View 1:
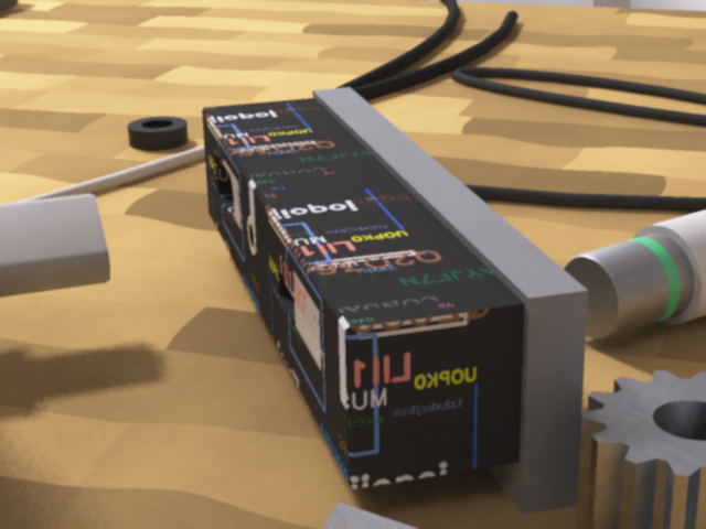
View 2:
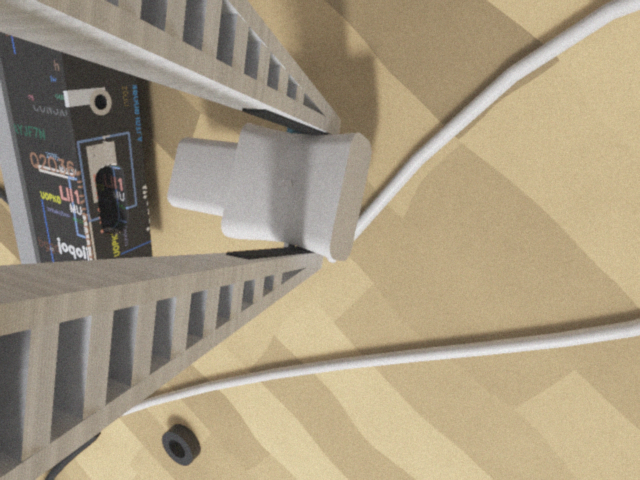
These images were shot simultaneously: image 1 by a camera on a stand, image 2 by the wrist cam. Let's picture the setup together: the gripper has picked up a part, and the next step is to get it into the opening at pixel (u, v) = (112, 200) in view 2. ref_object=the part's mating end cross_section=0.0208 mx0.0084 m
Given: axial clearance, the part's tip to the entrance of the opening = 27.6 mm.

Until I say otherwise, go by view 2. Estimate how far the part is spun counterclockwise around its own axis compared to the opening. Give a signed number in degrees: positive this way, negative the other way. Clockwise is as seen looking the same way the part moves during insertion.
-25.7
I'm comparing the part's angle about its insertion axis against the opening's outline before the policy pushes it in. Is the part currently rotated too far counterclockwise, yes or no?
No.
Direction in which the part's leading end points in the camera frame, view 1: [0.95, -0.13, 0.28]
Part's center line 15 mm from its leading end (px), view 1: (26, 246)
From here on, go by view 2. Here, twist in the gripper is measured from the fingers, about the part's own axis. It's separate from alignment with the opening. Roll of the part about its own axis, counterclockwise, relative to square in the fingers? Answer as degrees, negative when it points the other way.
-7.8
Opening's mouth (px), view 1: (224, 188)
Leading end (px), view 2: (182, 172)
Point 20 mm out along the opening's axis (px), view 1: (131, 197)
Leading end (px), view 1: (102, 237)
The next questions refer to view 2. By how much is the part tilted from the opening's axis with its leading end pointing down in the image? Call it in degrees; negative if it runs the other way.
2.7
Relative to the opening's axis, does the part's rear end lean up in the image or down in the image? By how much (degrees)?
Up, 2.7 degrees
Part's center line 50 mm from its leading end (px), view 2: (332, 195)
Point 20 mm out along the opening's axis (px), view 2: (158, 212)
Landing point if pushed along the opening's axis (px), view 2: (116, 157)
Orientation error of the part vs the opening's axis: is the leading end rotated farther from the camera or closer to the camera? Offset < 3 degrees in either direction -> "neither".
neither
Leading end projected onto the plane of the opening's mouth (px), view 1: (236, 222)
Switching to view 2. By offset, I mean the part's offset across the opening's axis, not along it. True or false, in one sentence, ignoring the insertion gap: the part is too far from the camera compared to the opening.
False, it is not too far from the camera.
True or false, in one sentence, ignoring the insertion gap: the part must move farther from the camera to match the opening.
True, it must move farther from the camera.
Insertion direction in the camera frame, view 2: [-0.88, -0.23, 0.41]
